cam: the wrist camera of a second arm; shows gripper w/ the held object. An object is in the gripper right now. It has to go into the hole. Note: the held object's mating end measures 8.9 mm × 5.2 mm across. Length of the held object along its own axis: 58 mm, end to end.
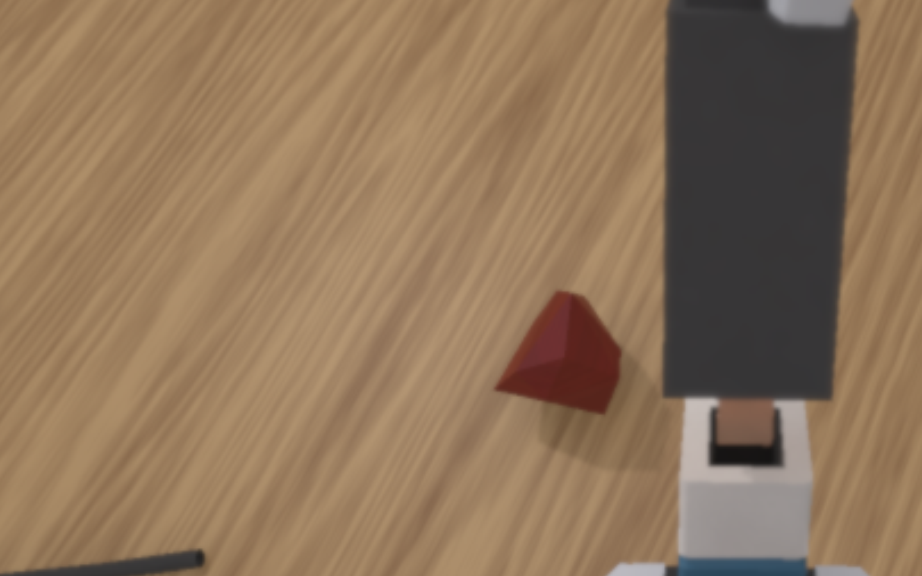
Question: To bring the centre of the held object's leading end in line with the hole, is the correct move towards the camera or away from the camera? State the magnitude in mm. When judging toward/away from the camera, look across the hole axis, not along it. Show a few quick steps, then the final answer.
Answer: Tip at [744, 420], hole at [745, 436]
Gap along the axis ≈ 3.2 mm
Pushed straight in, it lands at [743, 448]
Its miss has a component of 12.7 px towards the camera
Scale that way ≈ 5.45 px/mm
Offset = 12.7 / 5.45 = 2.3 mm
=> away, 2.3 mm
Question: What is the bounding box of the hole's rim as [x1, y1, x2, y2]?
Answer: [712, 409, 779, 464]
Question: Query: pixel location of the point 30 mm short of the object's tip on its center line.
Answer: [755, 122]
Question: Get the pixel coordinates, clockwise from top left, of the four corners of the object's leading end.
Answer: [719, 398], [768, 399], [770, 444], [718, 443]
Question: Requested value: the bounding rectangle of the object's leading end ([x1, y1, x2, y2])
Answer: [718, 398, 770, 444]
